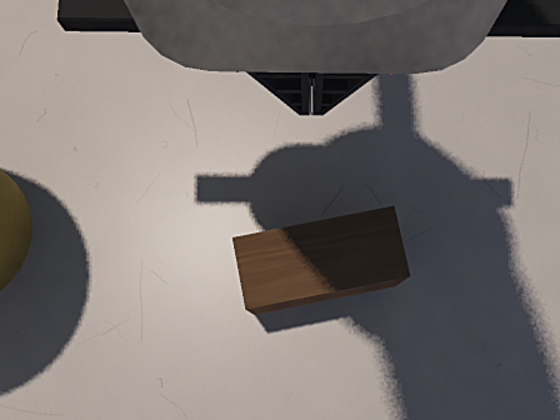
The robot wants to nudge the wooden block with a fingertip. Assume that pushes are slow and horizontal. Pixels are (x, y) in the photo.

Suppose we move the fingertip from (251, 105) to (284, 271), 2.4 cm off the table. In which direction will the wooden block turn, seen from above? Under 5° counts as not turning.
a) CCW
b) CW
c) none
a
